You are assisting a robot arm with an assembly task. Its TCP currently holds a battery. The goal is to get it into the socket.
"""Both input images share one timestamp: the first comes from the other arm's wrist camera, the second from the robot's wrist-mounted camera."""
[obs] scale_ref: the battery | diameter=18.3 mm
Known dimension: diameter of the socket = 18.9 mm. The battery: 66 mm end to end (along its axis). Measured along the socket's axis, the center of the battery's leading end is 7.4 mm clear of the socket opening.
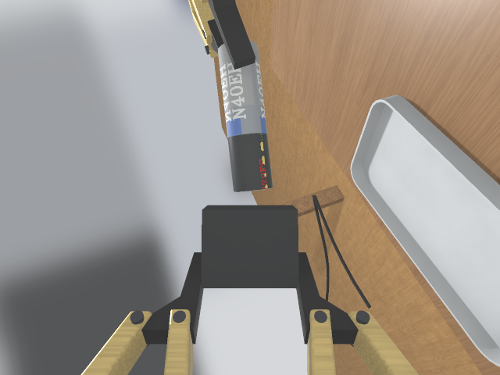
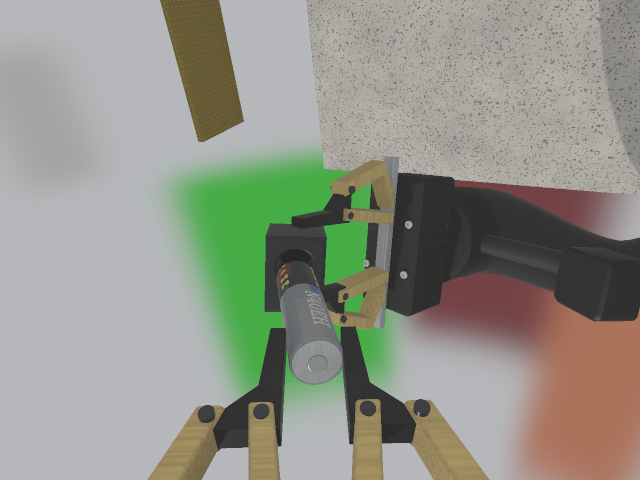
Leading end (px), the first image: x=253, y=189
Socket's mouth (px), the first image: x=259, y=205
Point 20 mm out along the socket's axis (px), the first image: x=259, y=163
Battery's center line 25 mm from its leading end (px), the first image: x=247, y=135
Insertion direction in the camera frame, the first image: [0.00, 1.00, -0.08]
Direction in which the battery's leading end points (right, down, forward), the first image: [0.11, 0.99, 0.04]
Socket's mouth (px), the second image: x=295, y=267
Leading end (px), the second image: x=295, y=278
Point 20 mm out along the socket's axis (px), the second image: x=295, y=281
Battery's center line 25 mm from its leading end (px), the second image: x=302, y=303
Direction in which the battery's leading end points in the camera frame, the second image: [-0.16, -0.33, 0.93]
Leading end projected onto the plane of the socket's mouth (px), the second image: x=295, y=273
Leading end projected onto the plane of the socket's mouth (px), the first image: x=253, y=205

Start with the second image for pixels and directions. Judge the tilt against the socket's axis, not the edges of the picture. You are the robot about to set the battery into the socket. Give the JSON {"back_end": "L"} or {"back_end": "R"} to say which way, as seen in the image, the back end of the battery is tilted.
{"back_end": "R"}

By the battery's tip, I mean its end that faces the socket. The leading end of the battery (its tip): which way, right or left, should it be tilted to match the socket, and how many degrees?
Right, 7°

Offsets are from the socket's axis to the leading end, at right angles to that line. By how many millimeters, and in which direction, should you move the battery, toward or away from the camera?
2.9 mm toward the camera

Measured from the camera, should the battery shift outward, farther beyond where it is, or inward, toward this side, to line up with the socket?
Inward

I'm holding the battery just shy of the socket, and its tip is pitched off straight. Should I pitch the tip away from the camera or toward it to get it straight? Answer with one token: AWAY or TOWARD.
AWAY

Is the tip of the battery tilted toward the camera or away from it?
toward

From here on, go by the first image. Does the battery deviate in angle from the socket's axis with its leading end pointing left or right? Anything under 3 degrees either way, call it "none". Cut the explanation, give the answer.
Right

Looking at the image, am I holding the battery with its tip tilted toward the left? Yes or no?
No
